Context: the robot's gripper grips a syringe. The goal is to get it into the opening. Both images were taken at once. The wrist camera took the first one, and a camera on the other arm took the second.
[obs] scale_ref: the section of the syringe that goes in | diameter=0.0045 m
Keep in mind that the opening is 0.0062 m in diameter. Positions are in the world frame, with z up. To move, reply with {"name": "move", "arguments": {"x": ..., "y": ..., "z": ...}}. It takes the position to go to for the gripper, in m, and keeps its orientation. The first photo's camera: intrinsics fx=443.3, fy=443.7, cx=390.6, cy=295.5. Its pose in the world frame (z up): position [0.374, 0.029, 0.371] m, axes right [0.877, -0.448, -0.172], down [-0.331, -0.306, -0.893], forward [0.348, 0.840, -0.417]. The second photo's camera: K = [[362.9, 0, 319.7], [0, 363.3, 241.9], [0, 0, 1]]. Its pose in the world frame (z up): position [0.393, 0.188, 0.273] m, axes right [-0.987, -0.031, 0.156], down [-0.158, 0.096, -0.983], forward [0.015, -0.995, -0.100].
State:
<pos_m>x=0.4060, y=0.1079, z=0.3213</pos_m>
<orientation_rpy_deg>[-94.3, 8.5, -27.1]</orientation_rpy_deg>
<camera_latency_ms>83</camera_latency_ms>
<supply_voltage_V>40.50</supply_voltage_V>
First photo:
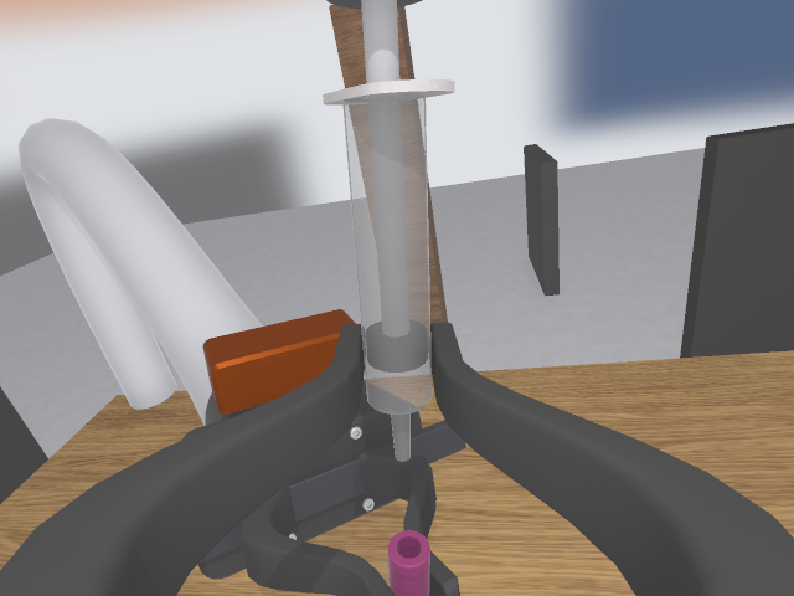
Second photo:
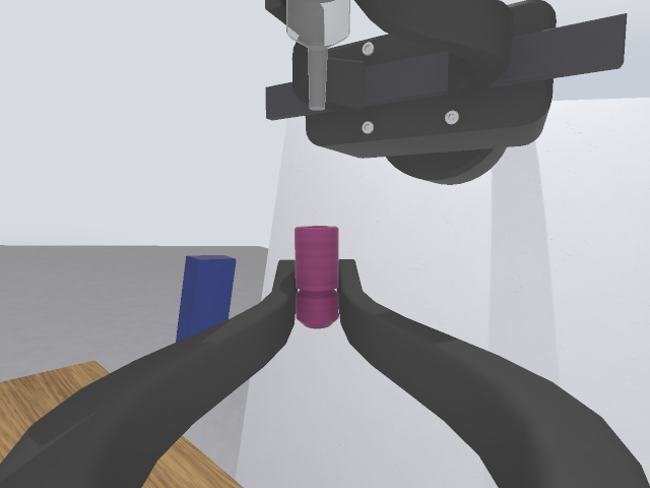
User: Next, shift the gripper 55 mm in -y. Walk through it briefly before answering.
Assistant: Now at x=0.4060, y=0.1079, z=0.3213
Move by x=0.0000, y=-0.0550, z=0.0000
x: 0.4060 + 0.0000 = 0.4060
y: 0.1079 - 0.0550 = 0.0529
z: 0.3213 + 0.0000 = 0.3213
=> {"name": "move", "arguments": {"x": 0.4060, "y": 0.0529, "z": 0.3213}}

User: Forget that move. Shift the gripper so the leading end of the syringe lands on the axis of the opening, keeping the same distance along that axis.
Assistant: {"name": "move", "arguments": {"x": 0.4065, "y": 0.1063, "z": 0.3212}}
